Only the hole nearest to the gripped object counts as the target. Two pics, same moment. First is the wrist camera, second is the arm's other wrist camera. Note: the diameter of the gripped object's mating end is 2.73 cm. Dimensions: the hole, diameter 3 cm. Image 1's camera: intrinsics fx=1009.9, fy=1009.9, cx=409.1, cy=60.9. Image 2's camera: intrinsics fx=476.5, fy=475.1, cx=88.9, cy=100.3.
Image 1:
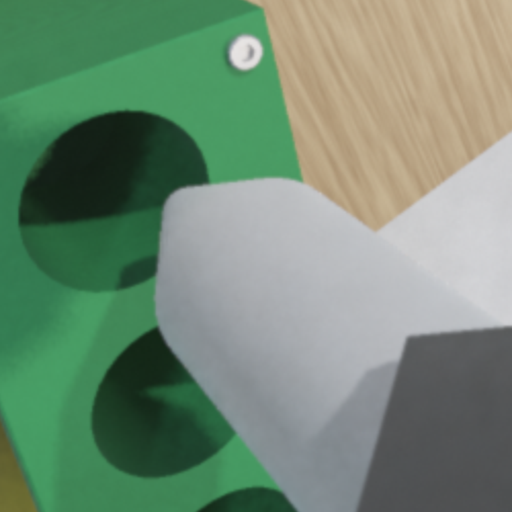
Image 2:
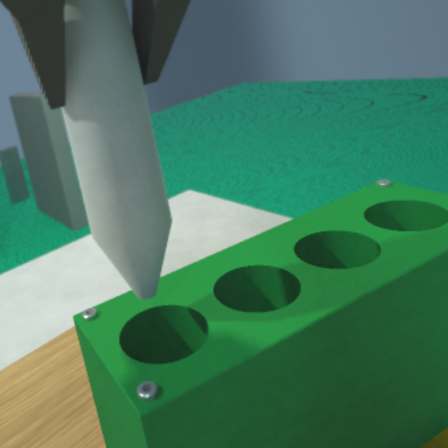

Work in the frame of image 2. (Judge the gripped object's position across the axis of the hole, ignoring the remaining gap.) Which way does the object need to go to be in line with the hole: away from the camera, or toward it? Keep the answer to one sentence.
It needs to go toward the camera.
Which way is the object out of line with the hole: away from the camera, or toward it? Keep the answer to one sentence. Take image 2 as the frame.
It is out of line away from the camera.
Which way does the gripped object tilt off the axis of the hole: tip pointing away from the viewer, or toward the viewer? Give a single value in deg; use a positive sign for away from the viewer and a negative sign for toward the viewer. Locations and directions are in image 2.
-1
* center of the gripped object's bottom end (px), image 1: (185, 209)
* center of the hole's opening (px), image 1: (118, 202)
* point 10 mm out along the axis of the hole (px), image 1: (140, 226)
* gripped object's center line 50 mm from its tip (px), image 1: (355, 372)
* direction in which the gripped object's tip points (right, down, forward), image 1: [-0.55, -0.24, 0.80]
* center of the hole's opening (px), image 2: (163, 331)
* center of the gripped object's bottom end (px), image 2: (146, 293)
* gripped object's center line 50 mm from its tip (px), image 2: (115, 154)
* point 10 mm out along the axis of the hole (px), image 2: (156, 304)
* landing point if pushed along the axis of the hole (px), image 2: (153, 321)
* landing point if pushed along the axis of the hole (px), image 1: (160, 185)
